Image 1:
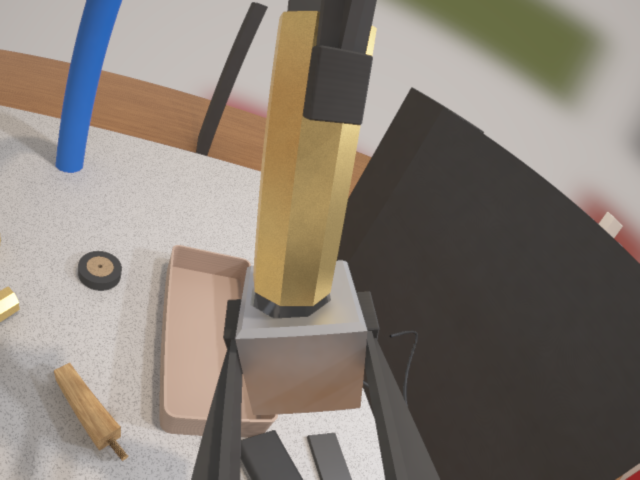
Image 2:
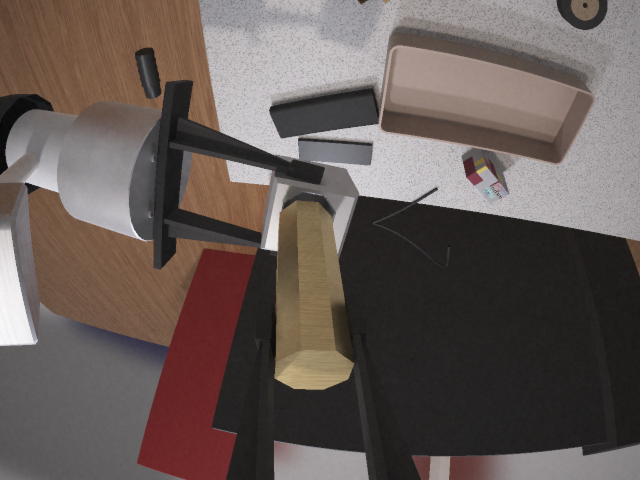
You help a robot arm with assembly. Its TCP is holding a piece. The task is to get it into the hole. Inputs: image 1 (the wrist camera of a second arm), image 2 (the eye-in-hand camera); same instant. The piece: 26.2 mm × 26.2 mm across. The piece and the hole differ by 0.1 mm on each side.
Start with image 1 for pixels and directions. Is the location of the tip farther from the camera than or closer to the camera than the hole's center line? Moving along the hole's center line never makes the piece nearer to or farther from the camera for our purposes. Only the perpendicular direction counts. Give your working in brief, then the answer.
Image 1: tip at (291, 283), hole at (290, 293)
Image 2: tip at (304, 222), hole at (307, 217)
Let g be the gap along the axis, d the offset away from image 1's camera, and s the offset to the right in image 1
s ≈ 0.5 mm
In image 1 it looks 3.4 mm out along the axis: 0.82 g + 0.57 d = 3.4
In image 2 it looks -1.9 mm across the axis (right is positive): 0.94 d - 0.34 s = -1.9
Solving: g = 5.4 mm, d = -1.8 mm
Final answer: Closer
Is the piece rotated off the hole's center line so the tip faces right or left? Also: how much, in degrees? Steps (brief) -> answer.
Tip at (291, 283)
50 mm back along its center line: (309, 140)
If it were straight, that would be at (282, 140)
The difference has a component of 27.1 px right
At about 3.37 px/mm, that's 27.1 / 3.37 = 8.0 mm
Its rear end leans asin(8.0 / 50) = 9° that way, so its tip points left
Final answer: 9 degrees left
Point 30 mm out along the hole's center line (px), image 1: (285, 216)
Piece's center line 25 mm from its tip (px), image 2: (306, 254)
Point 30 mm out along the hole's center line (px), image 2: (312, 246)
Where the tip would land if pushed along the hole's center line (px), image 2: (303, 218)
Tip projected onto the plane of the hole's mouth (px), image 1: (292, 296)
